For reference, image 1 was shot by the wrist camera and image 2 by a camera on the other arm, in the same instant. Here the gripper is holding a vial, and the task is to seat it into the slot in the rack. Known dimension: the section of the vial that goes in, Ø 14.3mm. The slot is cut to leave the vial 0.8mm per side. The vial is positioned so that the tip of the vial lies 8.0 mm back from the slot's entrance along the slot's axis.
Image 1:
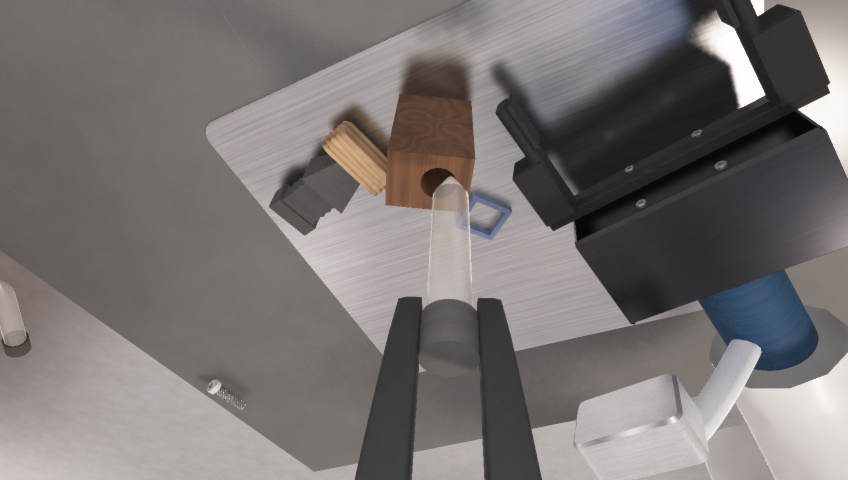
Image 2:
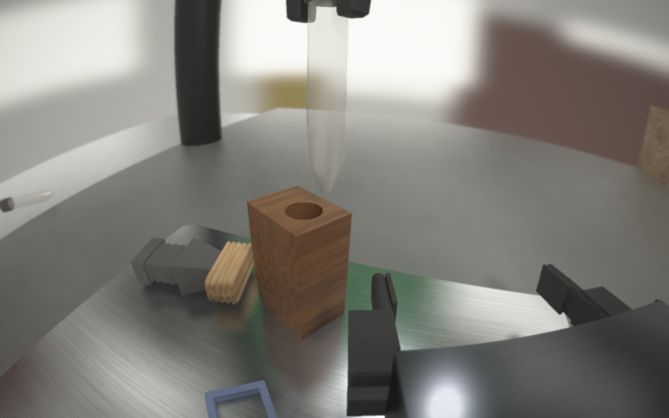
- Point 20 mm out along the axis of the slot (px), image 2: [303, 164]
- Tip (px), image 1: [450, 180]
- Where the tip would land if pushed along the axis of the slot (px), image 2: [324, 209]
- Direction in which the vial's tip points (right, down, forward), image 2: [-0.02, 0.89, 0.46]
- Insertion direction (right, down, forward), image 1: [0.05, -0.65, 0.76]
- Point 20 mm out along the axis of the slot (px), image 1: [437, 210]
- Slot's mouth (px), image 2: [303, 210]
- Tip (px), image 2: [325, 191]
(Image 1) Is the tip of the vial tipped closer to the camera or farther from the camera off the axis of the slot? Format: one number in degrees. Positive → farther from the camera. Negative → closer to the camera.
-1
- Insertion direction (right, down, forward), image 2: [-0.03, 0.89, 0.45]
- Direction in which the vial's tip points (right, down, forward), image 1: [0.05, -0.66, 0.75]
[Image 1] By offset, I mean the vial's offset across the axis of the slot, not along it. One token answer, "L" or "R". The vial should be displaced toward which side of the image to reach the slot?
L
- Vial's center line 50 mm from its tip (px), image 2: [327, 66]
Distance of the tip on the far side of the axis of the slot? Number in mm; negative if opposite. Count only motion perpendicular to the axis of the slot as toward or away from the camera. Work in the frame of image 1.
-7
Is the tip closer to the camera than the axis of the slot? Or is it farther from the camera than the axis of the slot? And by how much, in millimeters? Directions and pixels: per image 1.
Closer, 7 mm
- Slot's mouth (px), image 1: [438, 183]
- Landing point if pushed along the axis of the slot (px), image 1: [450, 169]
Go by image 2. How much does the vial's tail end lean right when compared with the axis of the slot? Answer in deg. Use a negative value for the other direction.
-1
